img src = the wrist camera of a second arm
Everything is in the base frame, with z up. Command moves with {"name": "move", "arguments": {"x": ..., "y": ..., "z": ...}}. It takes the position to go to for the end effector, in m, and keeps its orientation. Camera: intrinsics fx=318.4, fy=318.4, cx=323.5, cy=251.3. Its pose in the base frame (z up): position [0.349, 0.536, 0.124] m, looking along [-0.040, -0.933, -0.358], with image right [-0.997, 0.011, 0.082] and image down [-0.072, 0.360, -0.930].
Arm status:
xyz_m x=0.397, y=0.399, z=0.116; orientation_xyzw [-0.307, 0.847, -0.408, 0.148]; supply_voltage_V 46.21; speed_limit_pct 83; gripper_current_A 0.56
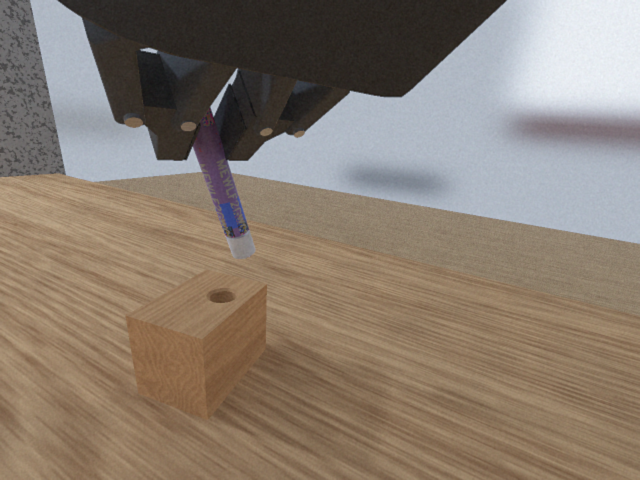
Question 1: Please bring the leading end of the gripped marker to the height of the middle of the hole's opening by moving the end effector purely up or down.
{"name": "move", "arguments": {"x": 0.397, "y": 0.399, "z": 0.097}}
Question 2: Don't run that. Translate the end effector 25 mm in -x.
{"name": "move", "arguments": {"x": 0.372, "y": 0.399, "z": 0.116}}
